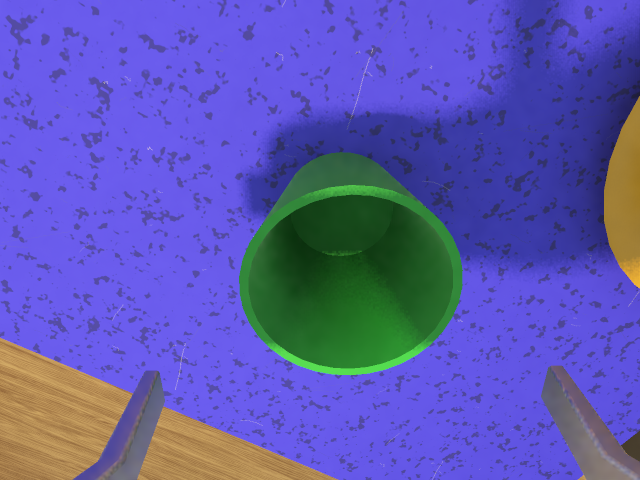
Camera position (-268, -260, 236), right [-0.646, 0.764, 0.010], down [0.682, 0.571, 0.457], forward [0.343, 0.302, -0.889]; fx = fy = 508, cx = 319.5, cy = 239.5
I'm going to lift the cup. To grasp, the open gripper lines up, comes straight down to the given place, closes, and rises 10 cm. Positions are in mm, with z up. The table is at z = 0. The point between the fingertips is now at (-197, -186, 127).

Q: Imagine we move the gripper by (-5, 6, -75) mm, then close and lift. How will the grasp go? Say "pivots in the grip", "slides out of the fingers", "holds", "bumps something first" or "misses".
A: holds
